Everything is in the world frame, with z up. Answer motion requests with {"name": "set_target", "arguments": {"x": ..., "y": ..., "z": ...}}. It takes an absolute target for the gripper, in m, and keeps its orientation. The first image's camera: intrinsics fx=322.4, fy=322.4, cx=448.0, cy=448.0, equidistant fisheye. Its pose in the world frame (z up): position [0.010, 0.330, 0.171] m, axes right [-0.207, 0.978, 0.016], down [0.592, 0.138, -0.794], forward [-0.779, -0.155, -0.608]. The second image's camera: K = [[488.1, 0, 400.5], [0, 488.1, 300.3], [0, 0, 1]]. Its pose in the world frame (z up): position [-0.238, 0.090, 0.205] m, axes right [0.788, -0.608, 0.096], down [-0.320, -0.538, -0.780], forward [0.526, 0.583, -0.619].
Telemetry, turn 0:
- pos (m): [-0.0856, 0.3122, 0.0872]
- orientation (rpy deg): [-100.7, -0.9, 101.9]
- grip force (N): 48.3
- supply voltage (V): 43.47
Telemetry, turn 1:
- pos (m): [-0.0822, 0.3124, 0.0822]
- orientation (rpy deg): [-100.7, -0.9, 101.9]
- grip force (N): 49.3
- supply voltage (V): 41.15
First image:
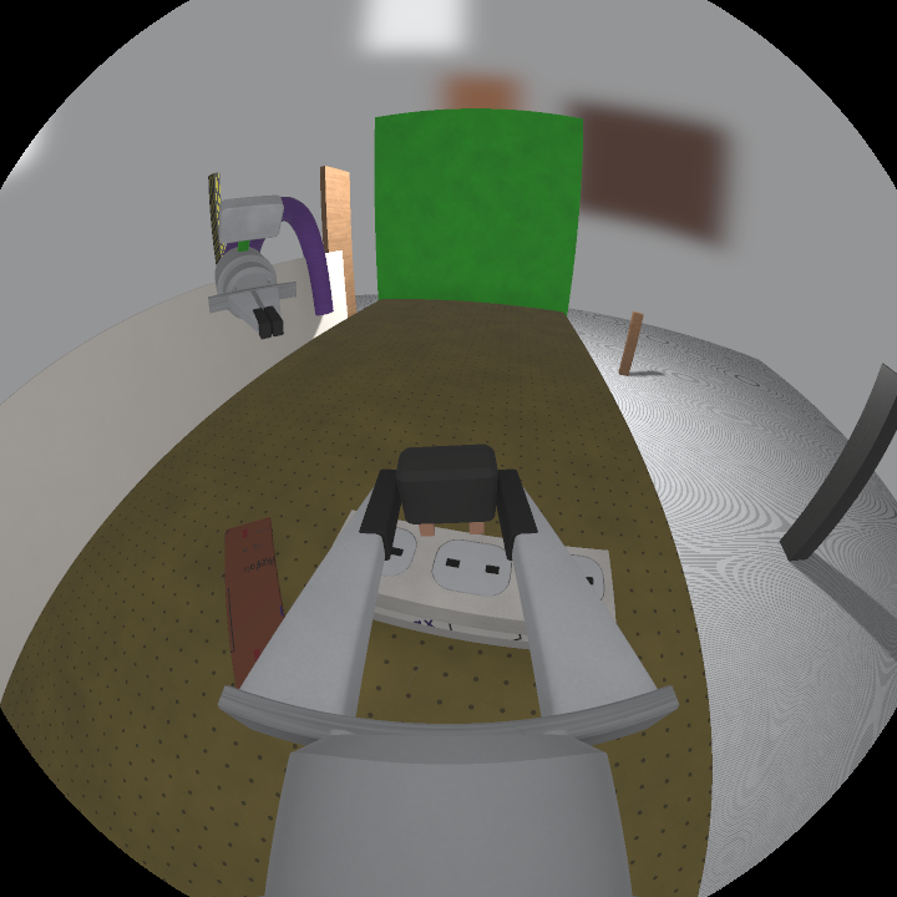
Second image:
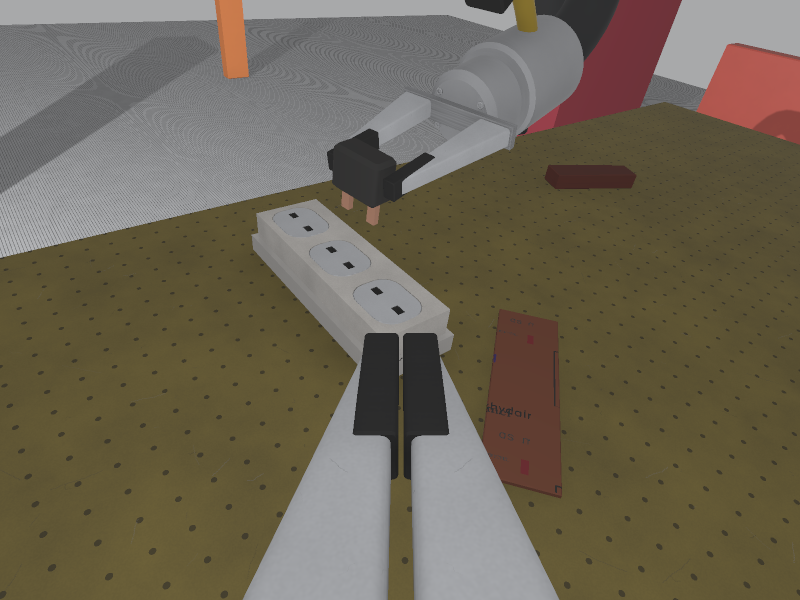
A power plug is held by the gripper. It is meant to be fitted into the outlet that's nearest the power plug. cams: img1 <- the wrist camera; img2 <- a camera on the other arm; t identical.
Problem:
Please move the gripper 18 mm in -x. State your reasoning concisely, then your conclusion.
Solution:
Now at [-0.0822, 0.3124, 0.0822]
Move by [-0.0180, 0.0000, 0.0000]
x: -0.0822 - 0.0180 = -0.1002
y: 0.3124 + 0.0000 = 0.3124
z: 0.0822 + 0.0000 = 0.0822
Answer: {"name": "set_target", "arguments": {"x": -0.1002, "y": 0.3124, "z": 0.0822}}
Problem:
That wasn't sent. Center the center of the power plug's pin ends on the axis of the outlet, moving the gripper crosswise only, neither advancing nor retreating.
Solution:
{"name": "set_target", "arguments": {"x": -0.0887, "y": 0.3234, "z": 0.0822}}
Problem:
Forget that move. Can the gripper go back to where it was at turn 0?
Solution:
{"name": "set_target", "arguments": {"x": -0.0856, "y": 0.3122, "z": 0.0872}}
